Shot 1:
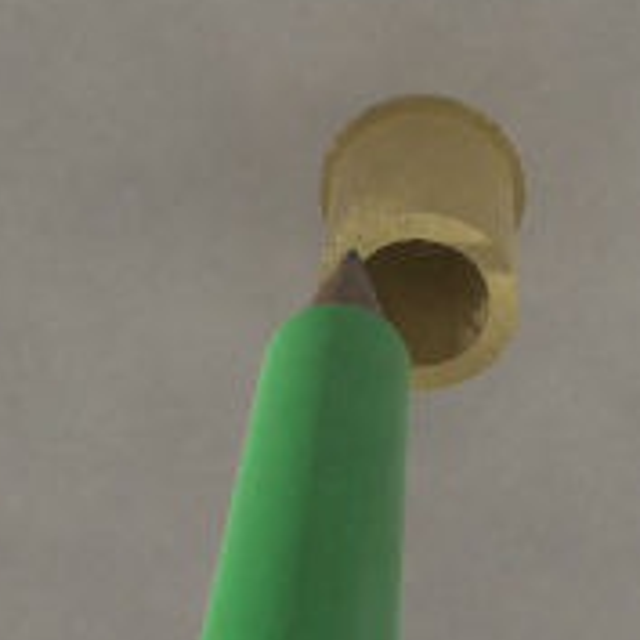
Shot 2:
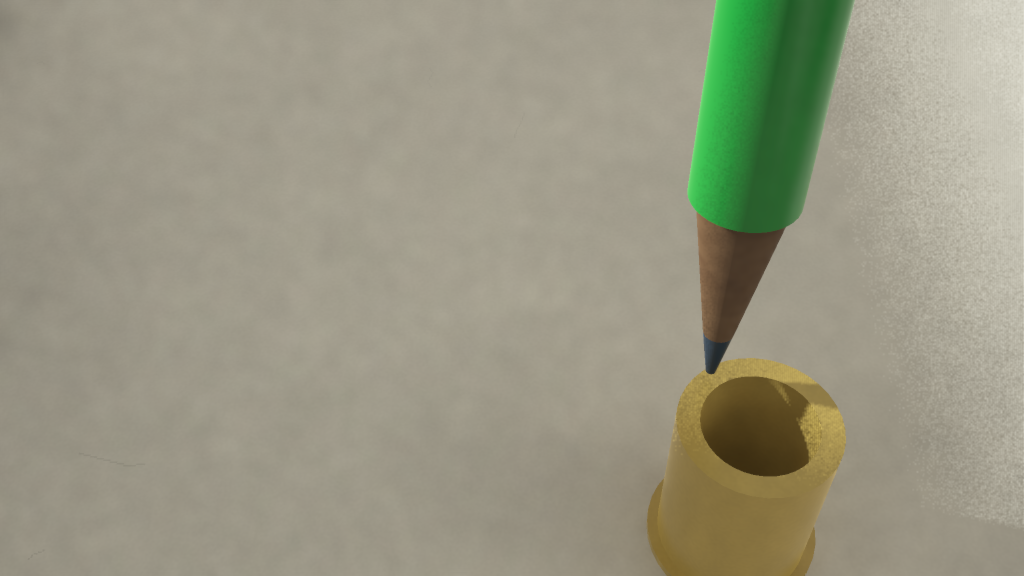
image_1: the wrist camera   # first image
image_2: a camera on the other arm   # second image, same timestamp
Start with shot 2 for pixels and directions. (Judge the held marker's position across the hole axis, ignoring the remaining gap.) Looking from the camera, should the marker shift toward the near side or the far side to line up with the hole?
Near side
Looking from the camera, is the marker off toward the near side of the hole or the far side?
Far side
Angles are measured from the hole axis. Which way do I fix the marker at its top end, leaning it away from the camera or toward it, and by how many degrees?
Toward the camera, 6.3°
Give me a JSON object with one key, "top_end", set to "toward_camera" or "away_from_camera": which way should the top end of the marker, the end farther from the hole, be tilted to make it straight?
{"top_end": "toward_camera"}
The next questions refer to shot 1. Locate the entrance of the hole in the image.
(418, 304)
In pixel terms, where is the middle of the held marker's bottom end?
(352, 254)
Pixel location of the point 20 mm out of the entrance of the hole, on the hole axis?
(415, 377)
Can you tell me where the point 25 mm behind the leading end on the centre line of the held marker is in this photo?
(343, 326)
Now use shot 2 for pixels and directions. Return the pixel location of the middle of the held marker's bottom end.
(710, 370)
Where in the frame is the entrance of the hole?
(760, 424)
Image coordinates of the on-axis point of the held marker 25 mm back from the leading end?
(731, 263)
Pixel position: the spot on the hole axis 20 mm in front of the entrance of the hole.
(781, 352)
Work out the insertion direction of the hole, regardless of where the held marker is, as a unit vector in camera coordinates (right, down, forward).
[0.01, 0.66, 0.75]
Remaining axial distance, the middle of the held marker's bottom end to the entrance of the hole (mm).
2 mm
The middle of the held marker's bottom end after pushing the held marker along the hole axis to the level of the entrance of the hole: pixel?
(709, 377)
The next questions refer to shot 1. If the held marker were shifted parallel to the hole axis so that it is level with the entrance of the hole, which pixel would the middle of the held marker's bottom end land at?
(353, 247)
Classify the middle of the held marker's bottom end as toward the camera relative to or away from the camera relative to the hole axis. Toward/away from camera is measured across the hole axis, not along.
Toward
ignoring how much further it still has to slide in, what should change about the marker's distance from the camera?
make it farther
